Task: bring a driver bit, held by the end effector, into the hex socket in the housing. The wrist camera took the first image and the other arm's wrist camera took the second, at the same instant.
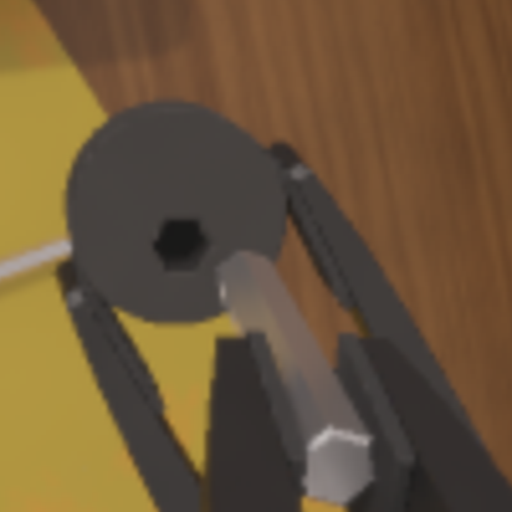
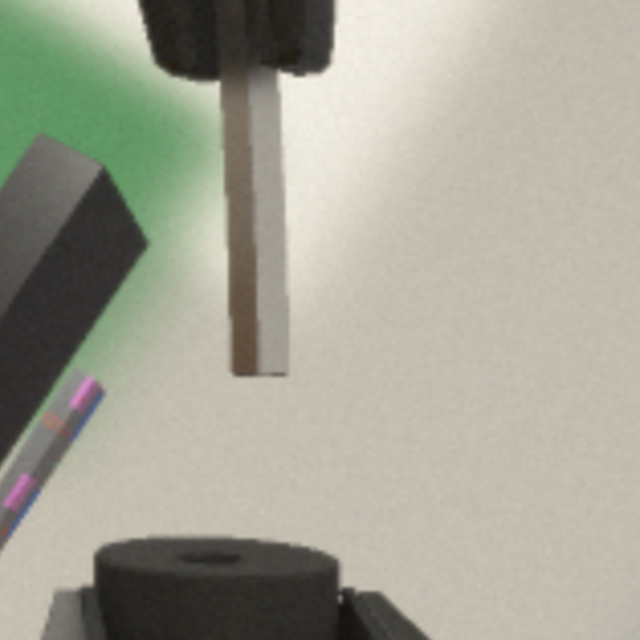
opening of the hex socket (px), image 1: (182, 246)
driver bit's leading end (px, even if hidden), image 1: (244, 277)
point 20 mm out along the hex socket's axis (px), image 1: (197, 272)
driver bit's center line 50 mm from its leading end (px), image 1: (312, 416)
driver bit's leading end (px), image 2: (260, 375)
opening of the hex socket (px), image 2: (211, 558)
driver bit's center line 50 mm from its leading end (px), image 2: (245, 4)
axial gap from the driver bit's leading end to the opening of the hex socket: 24.9 mm
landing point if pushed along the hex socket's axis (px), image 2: (254, 562)
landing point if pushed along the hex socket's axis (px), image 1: (219, 243)

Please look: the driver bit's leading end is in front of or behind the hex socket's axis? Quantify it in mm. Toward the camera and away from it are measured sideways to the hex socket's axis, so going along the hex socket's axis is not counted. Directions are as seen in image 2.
in front, 1.4 mm

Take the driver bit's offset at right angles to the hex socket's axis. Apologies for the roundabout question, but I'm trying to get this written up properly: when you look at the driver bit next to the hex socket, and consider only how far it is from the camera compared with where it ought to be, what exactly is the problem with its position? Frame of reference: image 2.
It's too close to the camera

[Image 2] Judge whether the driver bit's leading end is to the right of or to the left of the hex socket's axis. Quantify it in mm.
right, 5.8 mm

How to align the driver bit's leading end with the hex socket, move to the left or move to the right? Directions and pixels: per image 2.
left

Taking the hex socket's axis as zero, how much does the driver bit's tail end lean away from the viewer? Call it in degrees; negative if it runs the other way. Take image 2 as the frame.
-4.3

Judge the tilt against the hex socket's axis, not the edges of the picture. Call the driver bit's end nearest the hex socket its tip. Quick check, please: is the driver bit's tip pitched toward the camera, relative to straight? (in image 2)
No

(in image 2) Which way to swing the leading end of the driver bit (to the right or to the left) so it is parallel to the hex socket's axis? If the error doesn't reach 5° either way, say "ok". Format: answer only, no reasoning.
ok

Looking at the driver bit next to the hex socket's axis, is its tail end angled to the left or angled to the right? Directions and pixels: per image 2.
left

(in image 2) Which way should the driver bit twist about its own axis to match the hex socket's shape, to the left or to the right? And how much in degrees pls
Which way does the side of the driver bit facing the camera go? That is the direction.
right, 16.1°

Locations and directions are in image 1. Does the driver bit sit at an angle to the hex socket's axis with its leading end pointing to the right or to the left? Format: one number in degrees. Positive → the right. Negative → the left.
0.5
